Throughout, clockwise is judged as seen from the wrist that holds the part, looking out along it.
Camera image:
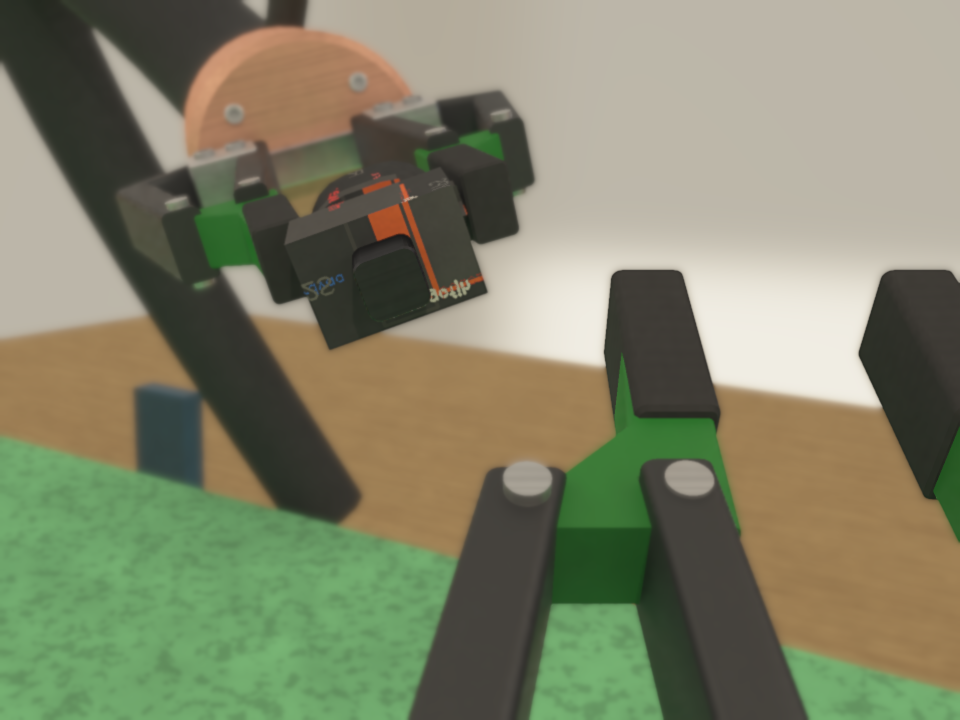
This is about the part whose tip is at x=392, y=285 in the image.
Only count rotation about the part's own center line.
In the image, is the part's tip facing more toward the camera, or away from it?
Toward
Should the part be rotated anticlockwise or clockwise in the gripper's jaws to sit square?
Anticlockwise
